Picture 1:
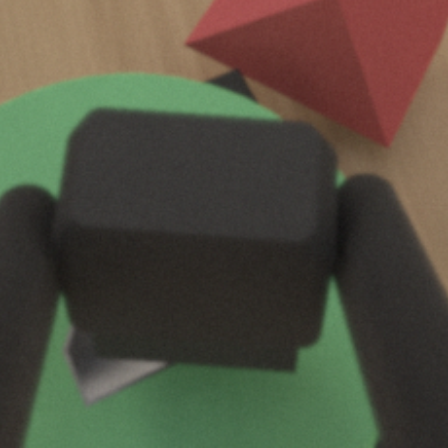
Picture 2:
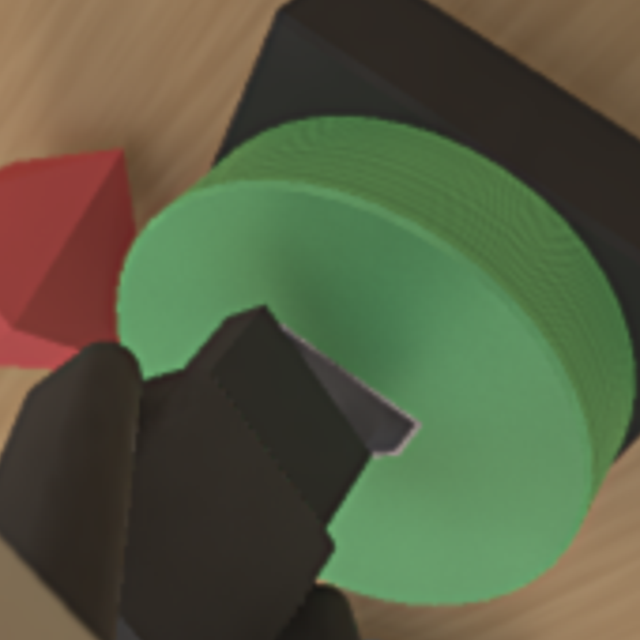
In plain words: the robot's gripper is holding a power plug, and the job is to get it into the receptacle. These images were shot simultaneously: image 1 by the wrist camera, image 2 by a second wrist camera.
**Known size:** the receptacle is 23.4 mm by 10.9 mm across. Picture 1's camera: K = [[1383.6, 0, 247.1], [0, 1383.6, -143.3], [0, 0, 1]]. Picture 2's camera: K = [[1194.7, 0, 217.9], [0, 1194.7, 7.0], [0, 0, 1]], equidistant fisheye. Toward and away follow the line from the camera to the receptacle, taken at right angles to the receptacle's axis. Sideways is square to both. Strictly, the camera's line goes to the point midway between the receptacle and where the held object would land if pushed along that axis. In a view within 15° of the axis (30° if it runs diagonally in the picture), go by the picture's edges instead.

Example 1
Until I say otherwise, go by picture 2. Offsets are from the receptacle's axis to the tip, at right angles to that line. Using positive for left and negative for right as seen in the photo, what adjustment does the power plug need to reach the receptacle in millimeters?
-3.3 mm
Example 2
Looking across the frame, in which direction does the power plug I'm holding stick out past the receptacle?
To the left.
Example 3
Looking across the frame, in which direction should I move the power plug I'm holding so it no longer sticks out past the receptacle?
To the right.
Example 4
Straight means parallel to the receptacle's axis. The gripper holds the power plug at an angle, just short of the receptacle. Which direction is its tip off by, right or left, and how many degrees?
Left, 4 degrees
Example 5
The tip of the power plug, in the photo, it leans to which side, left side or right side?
left
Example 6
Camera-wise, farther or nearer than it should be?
Nearer
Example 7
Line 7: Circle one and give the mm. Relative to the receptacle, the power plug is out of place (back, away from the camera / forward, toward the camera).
Forward, toward the camera, 4.4 mm
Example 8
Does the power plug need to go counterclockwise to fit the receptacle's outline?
Yes
